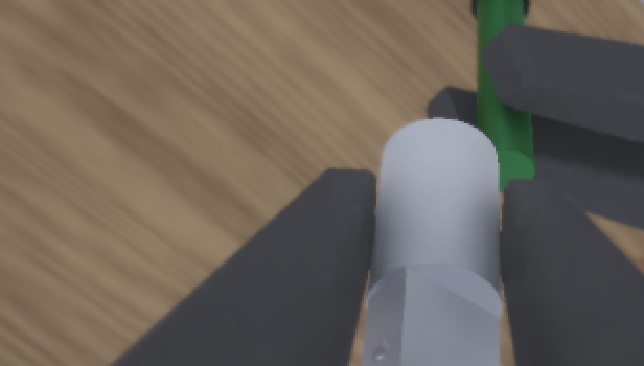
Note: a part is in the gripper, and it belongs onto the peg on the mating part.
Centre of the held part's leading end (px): (439, 161)
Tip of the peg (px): (505, 171)
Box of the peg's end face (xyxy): [476, 150, 534, 192]
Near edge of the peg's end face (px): (506, 150)
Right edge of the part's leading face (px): (497, 161)
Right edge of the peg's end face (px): (534, 172)
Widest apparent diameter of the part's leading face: 116 px
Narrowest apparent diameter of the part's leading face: 85 px
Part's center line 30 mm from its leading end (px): (432, 352)
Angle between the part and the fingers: 28°
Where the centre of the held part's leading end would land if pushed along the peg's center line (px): (440, 158)
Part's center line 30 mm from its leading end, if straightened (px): (431, 350)

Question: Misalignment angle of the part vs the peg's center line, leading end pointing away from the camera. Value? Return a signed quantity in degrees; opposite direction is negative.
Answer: 0

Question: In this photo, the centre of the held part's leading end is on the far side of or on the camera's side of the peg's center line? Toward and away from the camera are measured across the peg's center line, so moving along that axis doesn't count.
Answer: Camera's side

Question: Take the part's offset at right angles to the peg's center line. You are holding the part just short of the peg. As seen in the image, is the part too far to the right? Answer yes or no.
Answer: No
